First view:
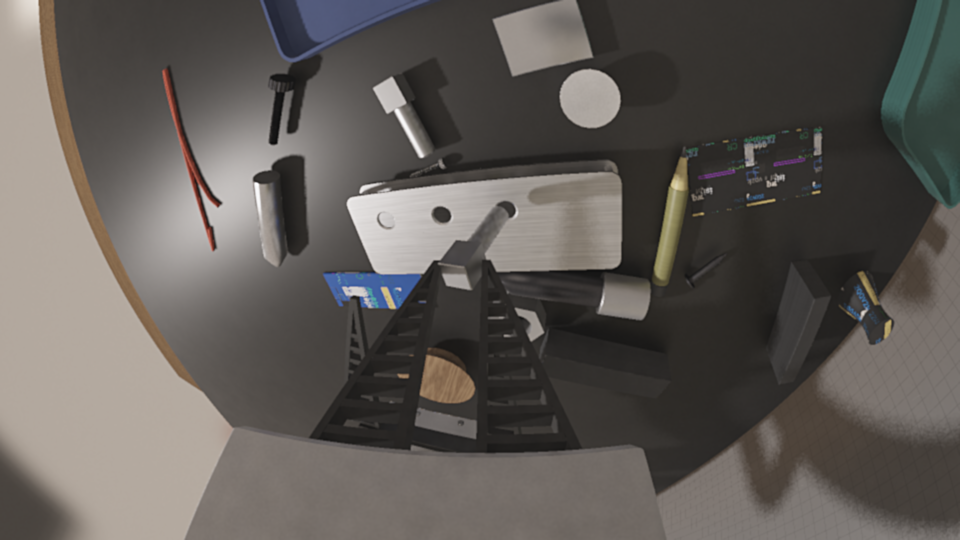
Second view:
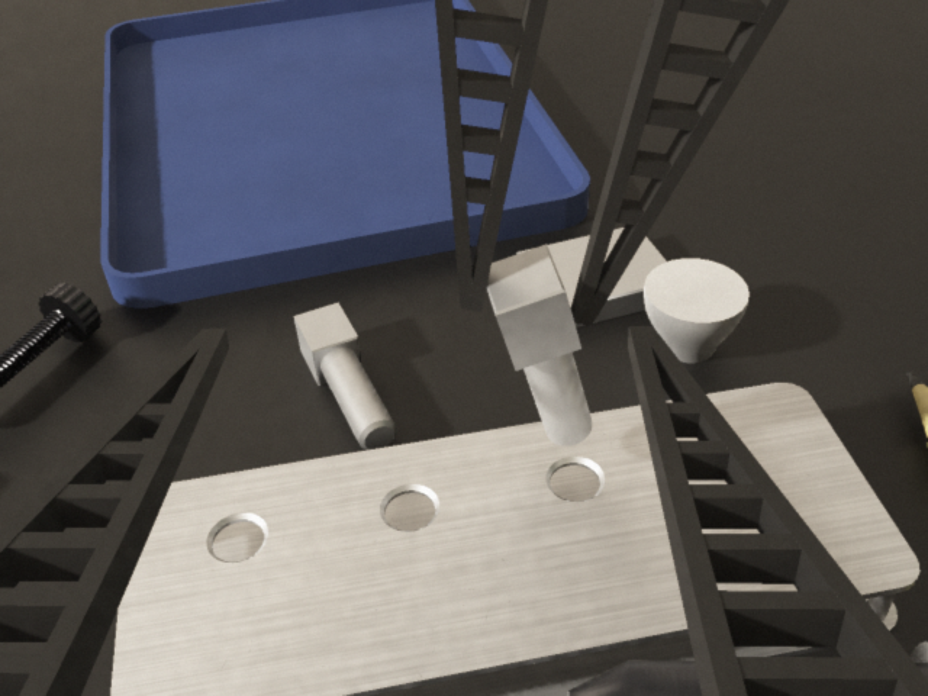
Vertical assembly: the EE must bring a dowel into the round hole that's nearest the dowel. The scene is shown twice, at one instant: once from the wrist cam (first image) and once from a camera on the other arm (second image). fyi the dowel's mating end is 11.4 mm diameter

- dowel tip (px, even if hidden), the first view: (500, 213)
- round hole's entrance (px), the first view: (505, 211)
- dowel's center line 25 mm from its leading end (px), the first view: (481, 240)
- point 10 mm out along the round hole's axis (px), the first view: (503, 219)
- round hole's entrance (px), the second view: (575, 478)
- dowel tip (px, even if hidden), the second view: (569, 429)
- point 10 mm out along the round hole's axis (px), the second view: (576, 451)
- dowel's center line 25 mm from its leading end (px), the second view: (549, 365)
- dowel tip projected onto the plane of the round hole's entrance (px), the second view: (568, 463)
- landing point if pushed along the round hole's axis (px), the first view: (503, 203)

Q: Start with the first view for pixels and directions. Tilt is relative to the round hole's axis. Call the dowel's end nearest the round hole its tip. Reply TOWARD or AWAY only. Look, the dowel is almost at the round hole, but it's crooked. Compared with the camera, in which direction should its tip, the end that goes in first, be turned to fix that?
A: AWAY

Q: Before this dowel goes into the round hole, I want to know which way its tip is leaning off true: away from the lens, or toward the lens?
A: Toward the lens

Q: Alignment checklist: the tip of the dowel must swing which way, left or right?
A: left

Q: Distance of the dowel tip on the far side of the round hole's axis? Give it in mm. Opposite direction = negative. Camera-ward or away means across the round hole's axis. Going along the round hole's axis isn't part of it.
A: -4.5

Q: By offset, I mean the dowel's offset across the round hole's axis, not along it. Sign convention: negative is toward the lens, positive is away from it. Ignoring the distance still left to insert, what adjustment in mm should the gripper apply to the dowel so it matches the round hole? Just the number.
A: 4.5
